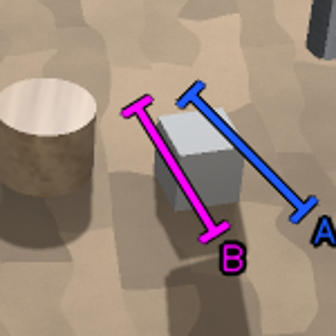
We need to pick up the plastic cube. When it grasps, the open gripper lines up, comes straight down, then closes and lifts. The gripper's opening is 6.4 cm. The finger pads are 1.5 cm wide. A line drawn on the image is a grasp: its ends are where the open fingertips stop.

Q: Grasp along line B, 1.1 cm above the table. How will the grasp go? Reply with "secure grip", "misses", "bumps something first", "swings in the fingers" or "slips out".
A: secure grip
